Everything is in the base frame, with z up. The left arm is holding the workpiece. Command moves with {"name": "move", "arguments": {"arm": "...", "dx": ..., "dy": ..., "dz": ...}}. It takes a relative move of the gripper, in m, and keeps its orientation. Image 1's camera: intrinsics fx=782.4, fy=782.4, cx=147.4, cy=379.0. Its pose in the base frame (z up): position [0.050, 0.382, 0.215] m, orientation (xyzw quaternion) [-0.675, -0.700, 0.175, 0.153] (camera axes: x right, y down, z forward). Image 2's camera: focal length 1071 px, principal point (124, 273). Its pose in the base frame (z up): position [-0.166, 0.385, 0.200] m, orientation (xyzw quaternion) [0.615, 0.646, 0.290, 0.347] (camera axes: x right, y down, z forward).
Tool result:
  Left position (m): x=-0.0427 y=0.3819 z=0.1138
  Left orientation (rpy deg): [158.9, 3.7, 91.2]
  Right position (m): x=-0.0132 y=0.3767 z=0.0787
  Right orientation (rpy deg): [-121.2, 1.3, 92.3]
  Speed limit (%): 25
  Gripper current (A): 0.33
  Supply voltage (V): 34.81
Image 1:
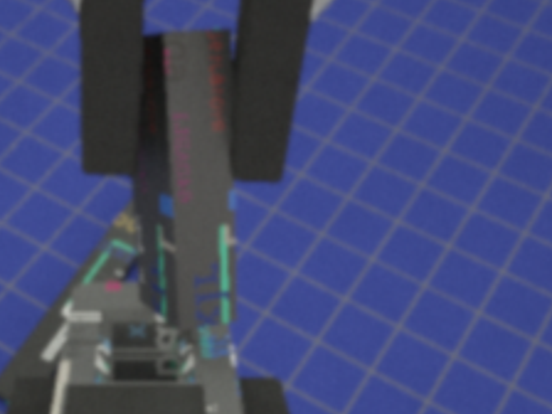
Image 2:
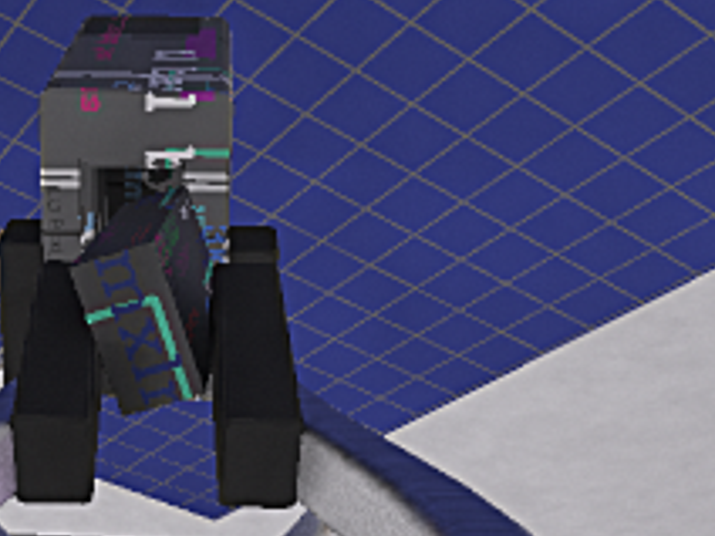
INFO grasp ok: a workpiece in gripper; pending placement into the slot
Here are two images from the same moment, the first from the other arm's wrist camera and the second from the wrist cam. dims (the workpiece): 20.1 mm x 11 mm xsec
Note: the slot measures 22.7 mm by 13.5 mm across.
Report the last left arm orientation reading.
[158.9, 3.7, 91.2]
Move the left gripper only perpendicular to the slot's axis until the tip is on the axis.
{"name": "move", "arguments": {"arm": "left", "dx": 0.0002, "dy": -0.0076, "dz": 0.0001}}
